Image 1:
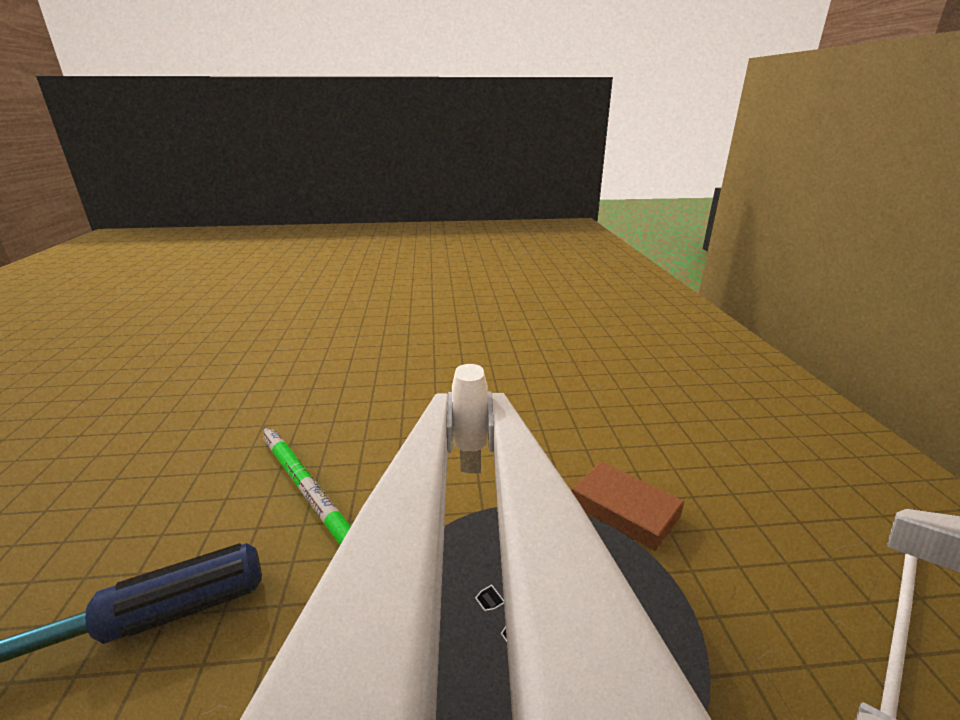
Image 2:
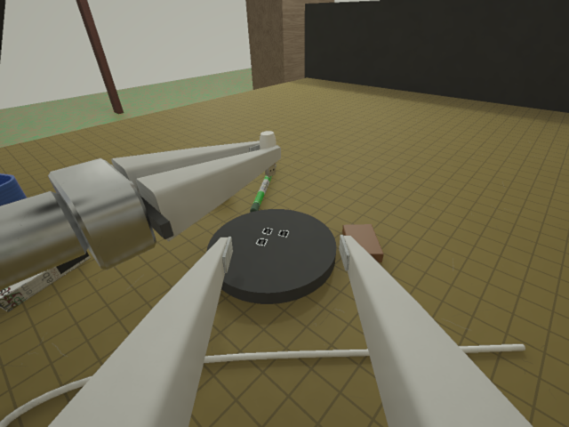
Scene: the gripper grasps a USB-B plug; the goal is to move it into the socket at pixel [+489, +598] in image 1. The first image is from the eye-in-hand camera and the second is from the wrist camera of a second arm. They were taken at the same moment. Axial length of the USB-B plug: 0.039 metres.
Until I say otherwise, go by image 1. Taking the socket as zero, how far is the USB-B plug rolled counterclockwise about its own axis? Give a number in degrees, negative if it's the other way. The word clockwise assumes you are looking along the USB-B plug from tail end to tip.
-31

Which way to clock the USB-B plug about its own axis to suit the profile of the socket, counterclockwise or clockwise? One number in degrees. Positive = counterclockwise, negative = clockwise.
31

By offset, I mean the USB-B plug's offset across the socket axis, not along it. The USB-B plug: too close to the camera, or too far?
Too far

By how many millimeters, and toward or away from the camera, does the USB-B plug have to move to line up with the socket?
12.8 mm toward the camera.

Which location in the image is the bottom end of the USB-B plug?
[470, 466]

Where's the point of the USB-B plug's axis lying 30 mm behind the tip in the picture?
[469, 395]

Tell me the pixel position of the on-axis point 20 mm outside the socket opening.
[489, 563]

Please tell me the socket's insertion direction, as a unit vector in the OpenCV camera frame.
[0.00, 0.89, 0.46]

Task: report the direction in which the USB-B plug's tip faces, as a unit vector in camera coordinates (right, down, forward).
[0.00, 0.89, 0.46]

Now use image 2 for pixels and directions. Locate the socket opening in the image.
[267, 231]

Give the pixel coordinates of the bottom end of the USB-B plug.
[269, 174]

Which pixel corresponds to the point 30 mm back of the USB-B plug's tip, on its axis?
[267, 143]

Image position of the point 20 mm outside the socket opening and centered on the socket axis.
[266, 214]

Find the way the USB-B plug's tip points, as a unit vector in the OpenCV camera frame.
[0.02, 0.83, 0.56]

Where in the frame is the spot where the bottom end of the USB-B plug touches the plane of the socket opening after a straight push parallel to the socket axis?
[272, 223]

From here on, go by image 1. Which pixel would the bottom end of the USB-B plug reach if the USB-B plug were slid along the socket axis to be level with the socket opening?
[472, 571]

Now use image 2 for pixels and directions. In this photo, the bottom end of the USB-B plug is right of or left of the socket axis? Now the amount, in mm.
Right, 6.1 mm

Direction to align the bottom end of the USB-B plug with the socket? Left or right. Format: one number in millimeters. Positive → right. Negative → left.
-6.1
